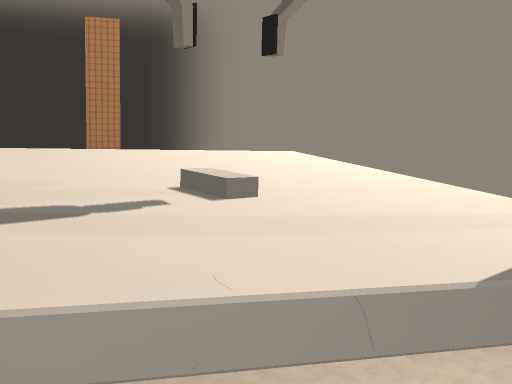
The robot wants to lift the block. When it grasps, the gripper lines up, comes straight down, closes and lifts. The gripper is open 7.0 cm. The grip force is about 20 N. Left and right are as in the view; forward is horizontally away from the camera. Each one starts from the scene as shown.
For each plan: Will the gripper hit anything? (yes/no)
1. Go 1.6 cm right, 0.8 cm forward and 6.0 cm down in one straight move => no
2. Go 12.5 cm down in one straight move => yes
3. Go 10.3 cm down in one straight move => no
